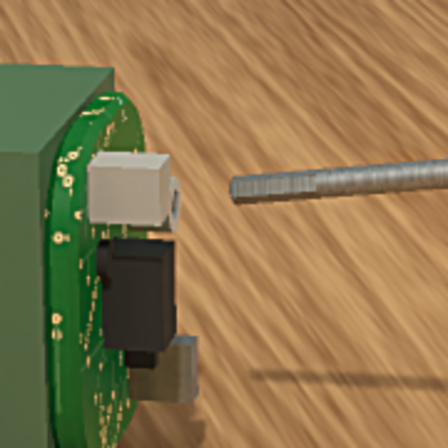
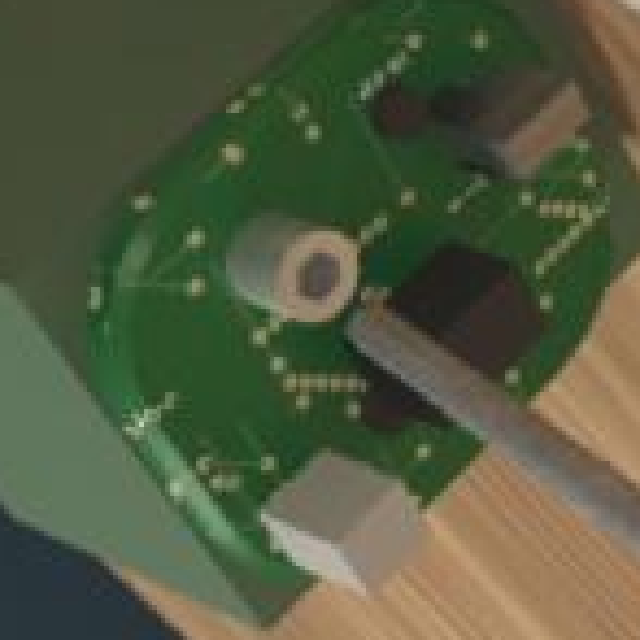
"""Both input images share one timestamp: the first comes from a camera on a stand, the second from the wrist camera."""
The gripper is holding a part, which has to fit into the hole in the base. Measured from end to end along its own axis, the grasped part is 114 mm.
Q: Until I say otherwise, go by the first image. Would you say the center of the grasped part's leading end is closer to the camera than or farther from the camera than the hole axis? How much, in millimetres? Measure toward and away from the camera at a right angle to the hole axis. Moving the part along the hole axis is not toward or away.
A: Closer, 1 mm

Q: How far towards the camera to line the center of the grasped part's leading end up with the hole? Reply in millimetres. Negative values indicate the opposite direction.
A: -1

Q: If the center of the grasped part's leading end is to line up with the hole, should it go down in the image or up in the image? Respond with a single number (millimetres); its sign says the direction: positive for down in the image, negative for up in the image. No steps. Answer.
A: 2

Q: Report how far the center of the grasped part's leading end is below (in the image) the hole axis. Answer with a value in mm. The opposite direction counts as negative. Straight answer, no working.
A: -2

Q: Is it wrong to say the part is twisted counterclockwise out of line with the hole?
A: Yes

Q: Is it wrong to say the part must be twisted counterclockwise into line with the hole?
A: No

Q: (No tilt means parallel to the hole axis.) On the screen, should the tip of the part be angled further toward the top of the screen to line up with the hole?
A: Yes

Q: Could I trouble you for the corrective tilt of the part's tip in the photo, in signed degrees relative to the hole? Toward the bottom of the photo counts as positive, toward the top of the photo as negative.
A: -7°

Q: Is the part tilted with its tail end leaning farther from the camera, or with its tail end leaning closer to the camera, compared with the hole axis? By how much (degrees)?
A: Closer, 9°

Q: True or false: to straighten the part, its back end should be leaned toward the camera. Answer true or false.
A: false

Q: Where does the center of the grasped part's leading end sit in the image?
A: (233, 190)

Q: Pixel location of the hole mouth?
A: (175, 205)

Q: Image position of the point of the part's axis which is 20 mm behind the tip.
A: (409, 176)

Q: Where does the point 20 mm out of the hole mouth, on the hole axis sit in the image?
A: (355, 214)

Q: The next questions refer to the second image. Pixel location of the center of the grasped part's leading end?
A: (366, 323)

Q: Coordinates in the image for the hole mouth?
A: (318, 276)

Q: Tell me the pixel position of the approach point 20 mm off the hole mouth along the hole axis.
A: (540, 359)

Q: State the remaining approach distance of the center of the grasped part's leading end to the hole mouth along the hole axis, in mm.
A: 6 mm

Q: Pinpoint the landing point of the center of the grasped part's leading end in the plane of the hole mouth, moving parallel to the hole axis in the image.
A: (296, 297)

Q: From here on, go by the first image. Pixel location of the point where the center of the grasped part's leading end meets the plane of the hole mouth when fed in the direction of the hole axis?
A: (175, 187)

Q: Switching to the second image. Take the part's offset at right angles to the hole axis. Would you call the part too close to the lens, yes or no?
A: Yes

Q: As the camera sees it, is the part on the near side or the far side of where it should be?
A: the near side
